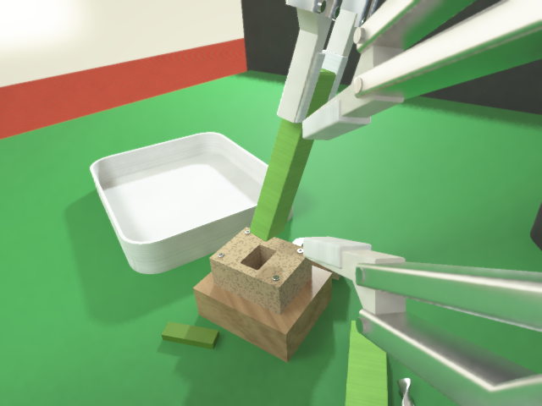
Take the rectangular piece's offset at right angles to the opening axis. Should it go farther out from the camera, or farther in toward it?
Farther in toward the camera, 5.5 mm.

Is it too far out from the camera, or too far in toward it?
Too far out from the camera, 5.5 mm.

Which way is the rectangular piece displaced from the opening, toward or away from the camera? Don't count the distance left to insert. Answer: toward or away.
away

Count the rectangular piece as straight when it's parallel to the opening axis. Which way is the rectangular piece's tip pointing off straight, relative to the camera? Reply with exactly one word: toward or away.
toward

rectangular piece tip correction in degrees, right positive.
19

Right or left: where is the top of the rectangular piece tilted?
right

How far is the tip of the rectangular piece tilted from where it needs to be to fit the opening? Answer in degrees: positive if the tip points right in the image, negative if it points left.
-19°

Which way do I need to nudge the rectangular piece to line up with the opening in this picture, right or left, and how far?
Left, 6.2 mm

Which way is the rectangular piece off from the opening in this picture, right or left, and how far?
Right, 6.2 mm
